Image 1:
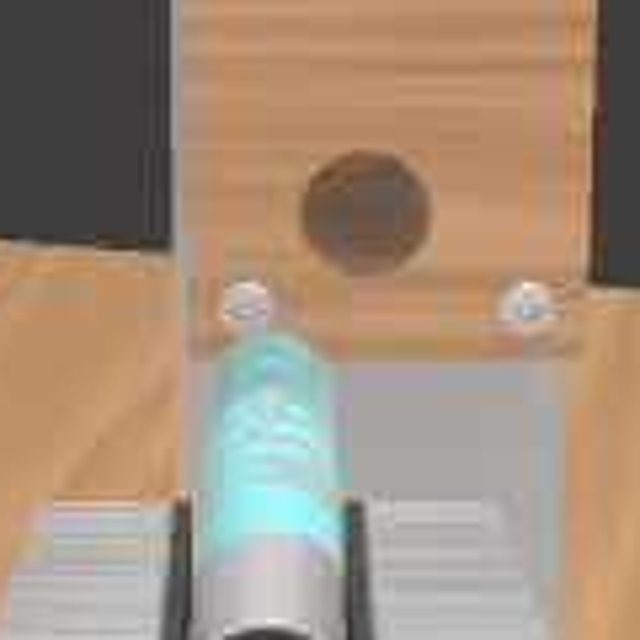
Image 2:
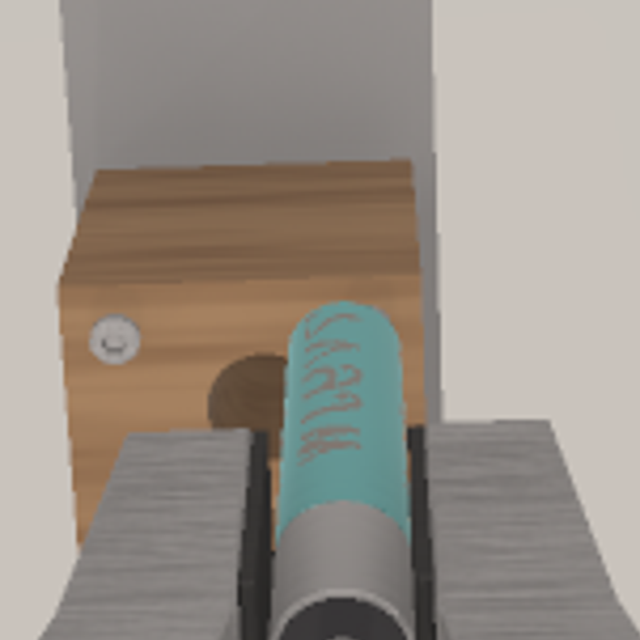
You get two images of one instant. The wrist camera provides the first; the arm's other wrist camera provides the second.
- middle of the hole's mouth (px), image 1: (364,215)
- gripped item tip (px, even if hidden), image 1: (270,388)
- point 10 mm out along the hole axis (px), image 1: (369,258)
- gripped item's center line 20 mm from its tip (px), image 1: (269,507)
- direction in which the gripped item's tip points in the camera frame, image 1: [0.00, -0.21, 0.98]
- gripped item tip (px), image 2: (344,351)
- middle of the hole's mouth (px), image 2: (265,407)
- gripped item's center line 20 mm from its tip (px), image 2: (343,469)
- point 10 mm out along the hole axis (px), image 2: (261,462)
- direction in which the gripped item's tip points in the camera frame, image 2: [0.00, -0.24, 0.97]
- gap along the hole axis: 10.5 mm
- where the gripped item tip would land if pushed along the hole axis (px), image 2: (344,299)
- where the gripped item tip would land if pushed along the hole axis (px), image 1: (270,336)
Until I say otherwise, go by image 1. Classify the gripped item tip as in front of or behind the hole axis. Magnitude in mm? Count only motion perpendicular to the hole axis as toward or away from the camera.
behind, 11.1 mm
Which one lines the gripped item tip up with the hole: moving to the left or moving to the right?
right
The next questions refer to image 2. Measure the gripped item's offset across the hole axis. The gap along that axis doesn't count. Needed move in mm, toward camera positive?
-12.2 mm
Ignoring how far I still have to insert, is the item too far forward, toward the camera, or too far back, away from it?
It's too far forward.
